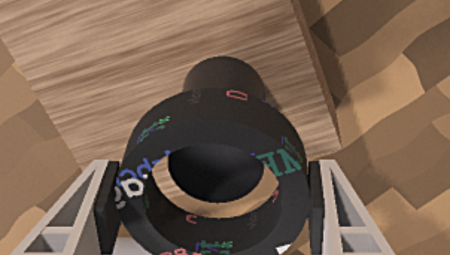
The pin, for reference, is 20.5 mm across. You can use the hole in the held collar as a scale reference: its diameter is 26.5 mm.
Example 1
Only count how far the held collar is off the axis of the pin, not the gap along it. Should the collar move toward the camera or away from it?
away

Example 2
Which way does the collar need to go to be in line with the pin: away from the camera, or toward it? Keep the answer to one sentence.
It needs to go away from the camera.
